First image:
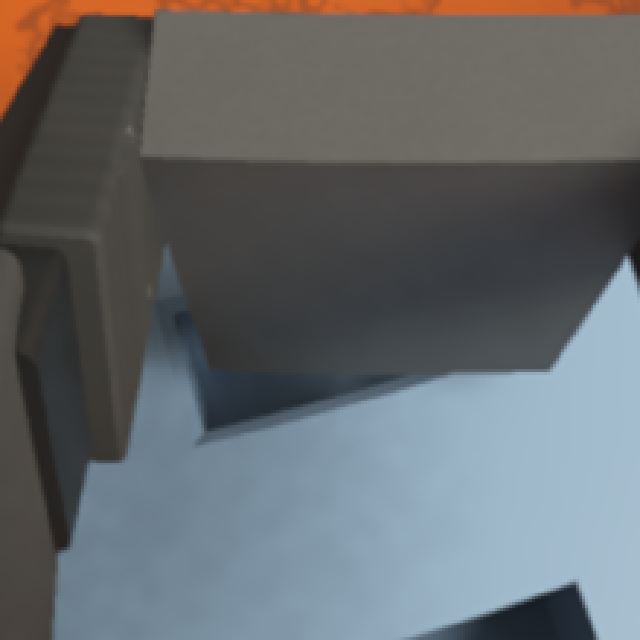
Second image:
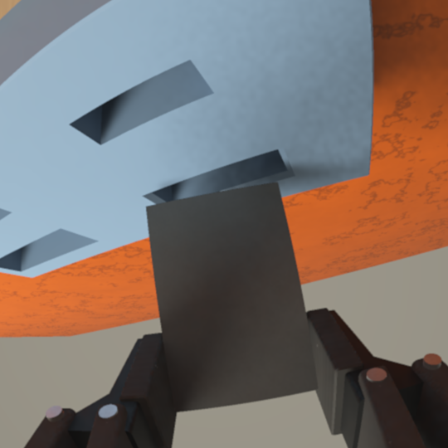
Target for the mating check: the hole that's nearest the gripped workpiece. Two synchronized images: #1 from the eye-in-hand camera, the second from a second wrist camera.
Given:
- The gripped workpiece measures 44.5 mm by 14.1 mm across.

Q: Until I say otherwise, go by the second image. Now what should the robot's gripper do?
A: Swing the gripped workpiece's back end 3 degrees towards the camera, pivoting on its tip. Turn it 18 degrees counterclockwise, as seen from its back end. Move the gripped workpiece 3.2 mm right and 1.7 mm away from the camera. Then guide it straight in.
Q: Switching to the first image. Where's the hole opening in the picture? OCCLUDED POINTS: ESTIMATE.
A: (355, 324)
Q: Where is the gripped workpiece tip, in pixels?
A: (380, 325)
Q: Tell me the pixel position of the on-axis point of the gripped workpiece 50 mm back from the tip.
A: (404, 172)
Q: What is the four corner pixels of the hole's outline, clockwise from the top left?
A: (170, 310), (495, 220), (538, 331), (202, 429)
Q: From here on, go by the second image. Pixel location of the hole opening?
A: (219, 184)
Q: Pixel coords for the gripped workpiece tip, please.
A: (213, 200)
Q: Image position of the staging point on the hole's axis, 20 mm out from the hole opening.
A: (228, 235)
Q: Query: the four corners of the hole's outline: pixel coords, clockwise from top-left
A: (149, 196), (278, 152), (289, 175), (173, 210)
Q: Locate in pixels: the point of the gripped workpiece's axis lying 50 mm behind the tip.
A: (238, 346)
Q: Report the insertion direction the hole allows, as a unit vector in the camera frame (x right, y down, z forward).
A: [-0.15, -0.97, 0.21]
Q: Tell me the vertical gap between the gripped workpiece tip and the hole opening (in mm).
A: 6.9 mm
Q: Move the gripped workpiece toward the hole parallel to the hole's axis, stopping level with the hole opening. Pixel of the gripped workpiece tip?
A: (210, 183)
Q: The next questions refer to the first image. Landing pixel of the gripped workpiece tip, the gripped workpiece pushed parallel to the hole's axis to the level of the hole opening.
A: (378, 337)
